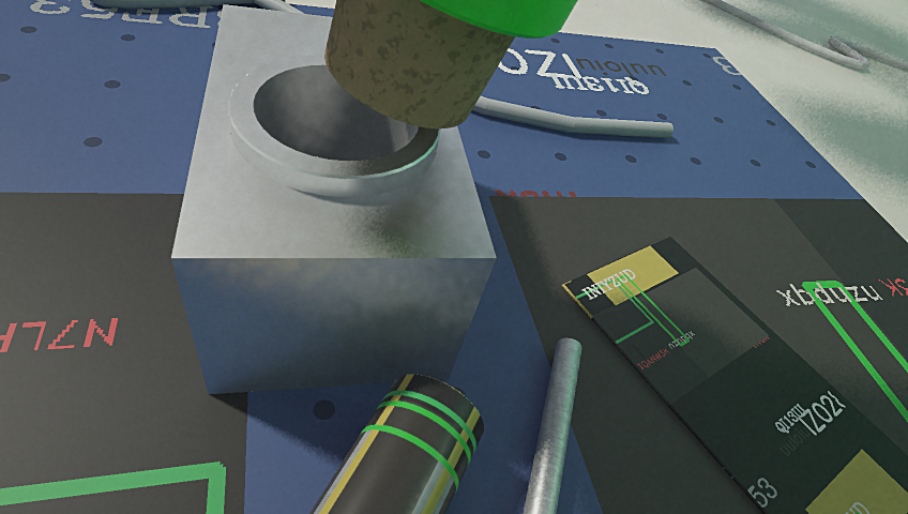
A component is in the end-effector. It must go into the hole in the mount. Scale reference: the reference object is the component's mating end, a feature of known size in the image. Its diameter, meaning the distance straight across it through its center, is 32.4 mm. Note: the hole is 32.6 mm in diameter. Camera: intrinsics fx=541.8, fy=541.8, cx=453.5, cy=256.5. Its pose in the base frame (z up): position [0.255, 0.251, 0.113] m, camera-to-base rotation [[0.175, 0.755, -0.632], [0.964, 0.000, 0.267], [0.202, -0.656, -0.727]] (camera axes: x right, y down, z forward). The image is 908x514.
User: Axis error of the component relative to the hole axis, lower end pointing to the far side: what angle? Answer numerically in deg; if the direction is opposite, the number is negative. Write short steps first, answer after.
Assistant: Lower end at [400, 80]
10 mm back along its center line: [418, 34]
If it were straight, that would be at [407, 32]
The difference has a component of 1.5 px to the far side
At about 2.54 px/mm, that's 1.5 / 2.54 = 0.6 mm
Its top leans asin(0.6 / 10) = 3° that way, so its lower end points to the near side
So: -3

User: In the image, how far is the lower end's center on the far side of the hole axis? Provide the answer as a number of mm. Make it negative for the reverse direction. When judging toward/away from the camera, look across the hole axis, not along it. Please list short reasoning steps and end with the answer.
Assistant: Lower end at [400, 80], hole at [339, 108]
Gap along the axis ≈ 6.5 mm
Pushed straight in, it lands at [396, 108]
Its miss has a component of 8.6 px to the far side
Scale that way ≈ 2.79 px/mm
Offset = 8.6 / 2.79 = 3.1 mm
So: 3.1

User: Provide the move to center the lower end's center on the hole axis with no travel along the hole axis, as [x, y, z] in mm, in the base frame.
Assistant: [1.6, -11.7, 0.0]

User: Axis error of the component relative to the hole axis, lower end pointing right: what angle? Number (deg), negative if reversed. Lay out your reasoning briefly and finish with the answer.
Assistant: Lower end at [400, 80]
10 mm back along its center line: [418, 34]
If it were straight, that would be at [407, 32]
The difference has a component of 11.9 px right
At about 5.39 px/mm, that's 11.9 / 5.39 = 2.2 mm
Its top leans asin(2.2 / 10) = 13° that way, so its lower end points left
So: -13

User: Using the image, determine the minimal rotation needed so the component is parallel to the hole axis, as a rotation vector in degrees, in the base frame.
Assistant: [13, 2, 0]

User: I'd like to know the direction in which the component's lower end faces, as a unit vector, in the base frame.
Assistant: [0.03, -0.23, -0.97]

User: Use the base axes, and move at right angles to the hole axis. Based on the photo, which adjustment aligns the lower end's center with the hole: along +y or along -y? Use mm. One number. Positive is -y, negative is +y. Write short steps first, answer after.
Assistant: Move right ≈ -11.4 mm, along [0.13, 0.99, 0.00]
Move to the far side ≈ -3.1 mm, along [-0.99, 0.13, 0.00]
y: -11.4 × 0.99 + -3.1 × 0.13 = -11.7 mm
So: 11.7
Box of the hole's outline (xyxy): [253, 65, 419, 160]
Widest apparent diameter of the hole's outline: 167 px
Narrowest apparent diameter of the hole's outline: 94 px
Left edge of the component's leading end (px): [325, 51]
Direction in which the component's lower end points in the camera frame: [-0.41, 0.66, 0.63]
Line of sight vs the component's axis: 64°
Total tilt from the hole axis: 13°
